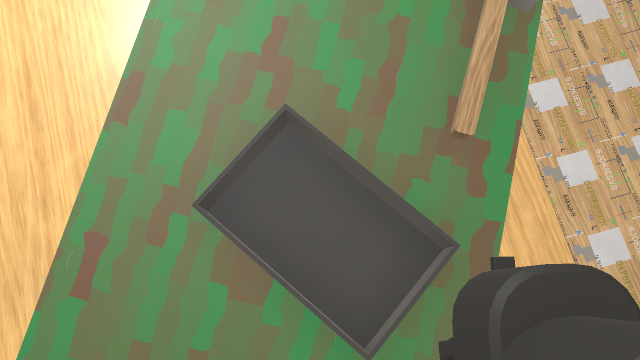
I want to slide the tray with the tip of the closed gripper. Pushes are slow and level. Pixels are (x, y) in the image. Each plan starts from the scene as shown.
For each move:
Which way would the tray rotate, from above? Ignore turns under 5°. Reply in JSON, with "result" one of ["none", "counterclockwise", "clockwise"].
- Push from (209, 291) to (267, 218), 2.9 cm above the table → {"result": "clockwise"}
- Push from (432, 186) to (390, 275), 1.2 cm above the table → {"result": "clockwise"}
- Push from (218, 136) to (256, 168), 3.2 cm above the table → {"result": "none"}
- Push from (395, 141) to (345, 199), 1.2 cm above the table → {"result": "none"}
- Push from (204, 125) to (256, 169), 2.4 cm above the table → {"result": "none"}
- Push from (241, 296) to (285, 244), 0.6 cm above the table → {"result": "clockwise"}
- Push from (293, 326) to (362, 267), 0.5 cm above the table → {"result": "counterclockwise"}
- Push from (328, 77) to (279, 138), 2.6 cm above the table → {"result": "counterclockwise"}
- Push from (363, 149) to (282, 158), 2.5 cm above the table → {"result": "counterclockwise"}
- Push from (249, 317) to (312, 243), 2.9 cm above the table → {"result": "none"}
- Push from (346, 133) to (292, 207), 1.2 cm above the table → {"result": "counterclockwise"}
